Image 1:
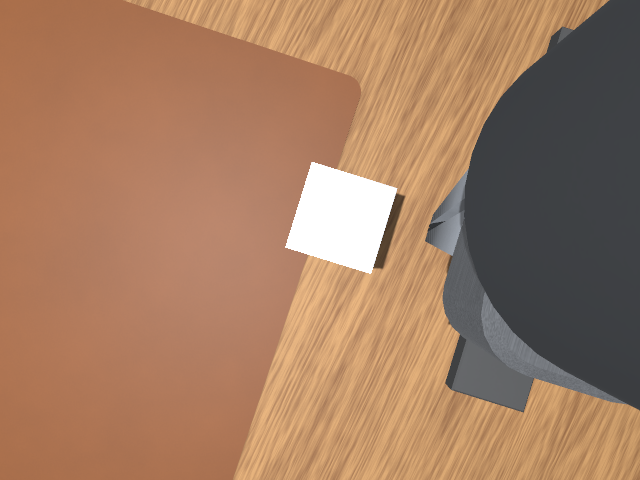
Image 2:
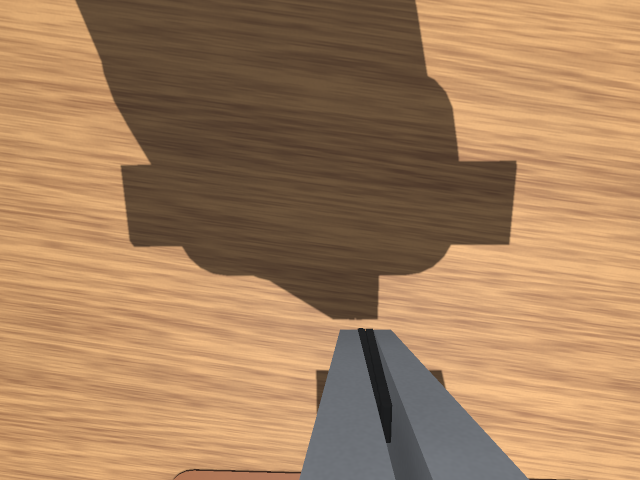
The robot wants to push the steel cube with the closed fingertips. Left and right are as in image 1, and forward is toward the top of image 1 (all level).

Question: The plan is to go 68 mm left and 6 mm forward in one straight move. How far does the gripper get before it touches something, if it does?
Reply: About 22 mm
